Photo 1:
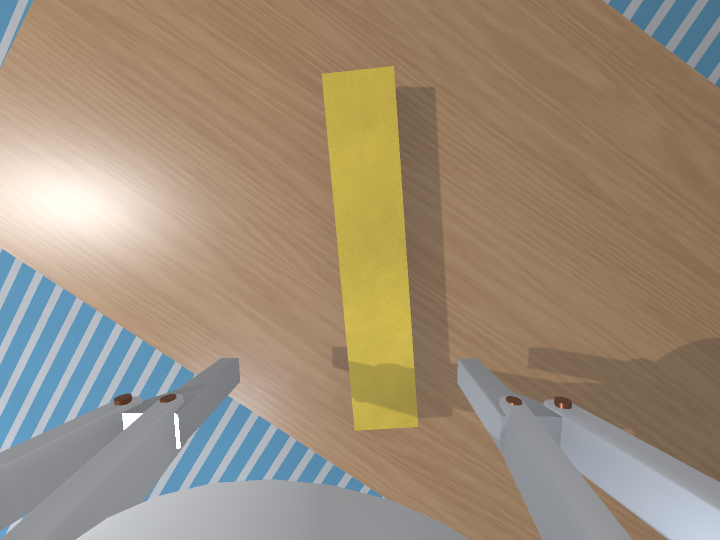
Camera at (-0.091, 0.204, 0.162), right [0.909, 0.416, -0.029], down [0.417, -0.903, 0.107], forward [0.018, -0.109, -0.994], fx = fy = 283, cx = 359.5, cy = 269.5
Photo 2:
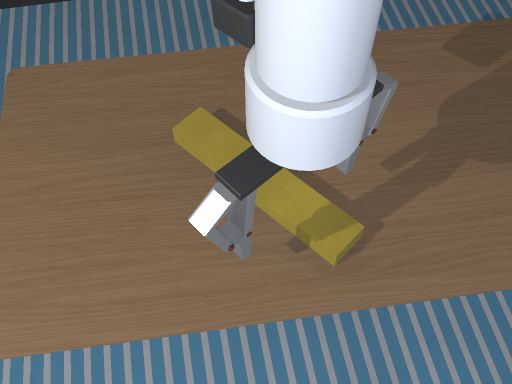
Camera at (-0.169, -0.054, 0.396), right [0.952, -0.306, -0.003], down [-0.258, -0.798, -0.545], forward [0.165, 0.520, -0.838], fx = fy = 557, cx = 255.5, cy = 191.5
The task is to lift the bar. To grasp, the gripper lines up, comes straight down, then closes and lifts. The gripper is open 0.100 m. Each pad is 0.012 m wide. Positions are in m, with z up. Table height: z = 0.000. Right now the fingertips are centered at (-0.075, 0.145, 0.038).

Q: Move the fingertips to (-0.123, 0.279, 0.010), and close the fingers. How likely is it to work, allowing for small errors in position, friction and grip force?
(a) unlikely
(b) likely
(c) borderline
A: b

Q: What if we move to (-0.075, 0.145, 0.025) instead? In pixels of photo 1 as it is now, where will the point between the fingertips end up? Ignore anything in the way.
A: (350, 359)
